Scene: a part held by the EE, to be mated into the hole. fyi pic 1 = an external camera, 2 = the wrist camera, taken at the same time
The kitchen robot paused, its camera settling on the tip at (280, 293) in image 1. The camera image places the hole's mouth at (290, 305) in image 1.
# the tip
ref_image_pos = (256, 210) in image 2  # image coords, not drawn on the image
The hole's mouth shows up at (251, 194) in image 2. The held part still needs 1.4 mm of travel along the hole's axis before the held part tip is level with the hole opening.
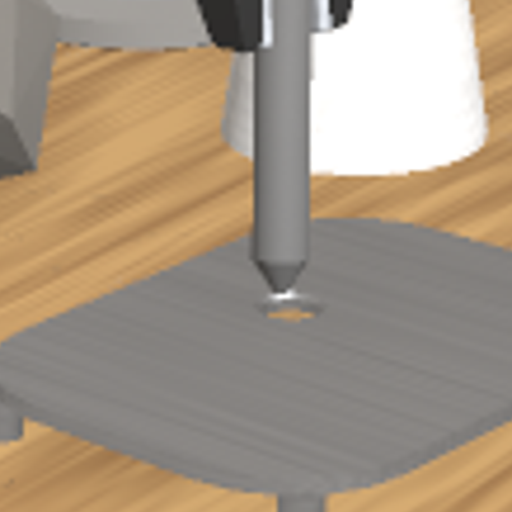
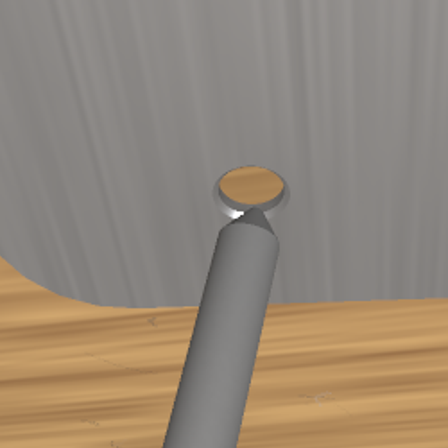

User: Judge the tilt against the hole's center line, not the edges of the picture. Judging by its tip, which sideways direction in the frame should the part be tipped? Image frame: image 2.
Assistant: Left

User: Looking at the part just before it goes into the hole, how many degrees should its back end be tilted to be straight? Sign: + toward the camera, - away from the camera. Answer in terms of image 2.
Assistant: +10°

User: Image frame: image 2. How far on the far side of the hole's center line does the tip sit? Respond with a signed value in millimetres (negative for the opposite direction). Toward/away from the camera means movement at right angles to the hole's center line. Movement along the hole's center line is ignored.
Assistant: 1.1

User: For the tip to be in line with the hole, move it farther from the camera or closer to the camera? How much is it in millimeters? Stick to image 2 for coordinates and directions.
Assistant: 1.1 mm closer
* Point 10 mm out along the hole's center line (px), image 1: (291, 224)
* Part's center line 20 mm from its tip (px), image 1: (282, 120)
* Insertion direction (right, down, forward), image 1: [0.05, 0.94, 0.33]
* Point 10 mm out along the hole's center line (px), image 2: (249, 264)
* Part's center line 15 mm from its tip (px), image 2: (226, 334)
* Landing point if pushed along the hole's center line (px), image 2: (256, 201)
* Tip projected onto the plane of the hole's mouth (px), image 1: (280, 304)

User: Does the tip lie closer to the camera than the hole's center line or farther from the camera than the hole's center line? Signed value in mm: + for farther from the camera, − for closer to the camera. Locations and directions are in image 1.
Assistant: 0.3
